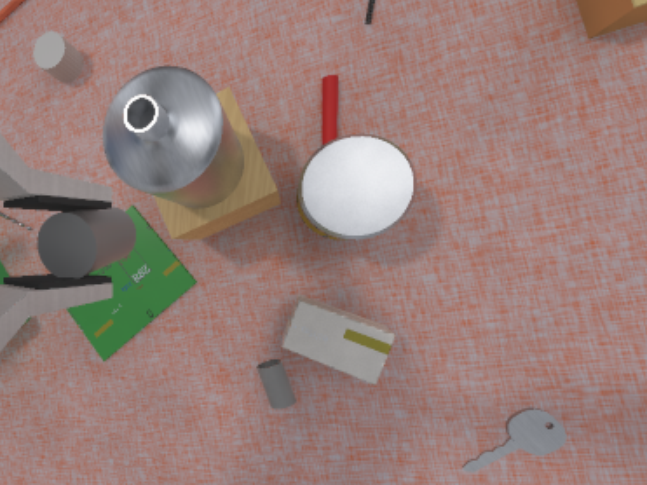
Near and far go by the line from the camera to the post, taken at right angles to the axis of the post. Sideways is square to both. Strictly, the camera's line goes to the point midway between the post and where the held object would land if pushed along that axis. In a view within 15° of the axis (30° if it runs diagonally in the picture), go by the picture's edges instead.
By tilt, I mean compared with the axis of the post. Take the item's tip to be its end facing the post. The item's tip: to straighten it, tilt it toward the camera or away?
Toward, by 4°.
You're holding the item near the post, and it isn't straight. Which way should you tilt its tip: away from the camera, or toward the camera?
toward
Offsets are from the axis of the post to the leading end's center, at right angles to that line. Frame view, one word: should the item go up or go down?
up
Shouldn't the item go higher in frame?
Yes
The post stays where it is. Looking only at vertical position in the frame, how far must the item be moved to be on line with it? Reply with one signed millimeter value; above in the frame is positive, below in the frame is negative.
+42.3 mm
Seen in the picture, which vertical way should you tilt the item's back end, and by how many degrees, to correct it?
Up, 7°
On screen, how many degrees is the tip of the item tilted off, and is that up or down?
7°, up
